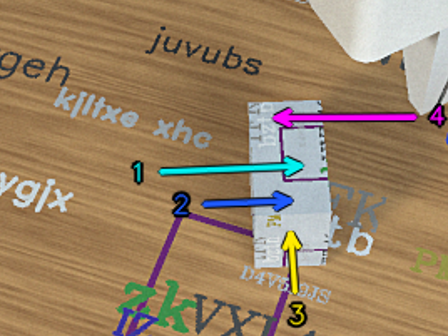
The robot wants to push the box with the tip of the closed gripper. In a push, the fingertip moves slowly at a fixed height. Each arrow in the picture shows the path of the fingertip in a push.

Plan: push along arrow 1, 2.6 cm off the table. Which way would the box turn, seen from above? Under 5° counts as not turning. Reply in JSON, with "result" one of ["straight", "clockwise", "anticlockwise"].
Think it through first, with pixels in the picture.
The push goes from (161, 171) to (300, 166).
In the picture, it goes mostly right.
The center of mass is at (287, 184).
The push's line passes above the center of mass.
Pushing right, above the center of mass, turns it clockwise.
Answer: {"result": "clockwise"}
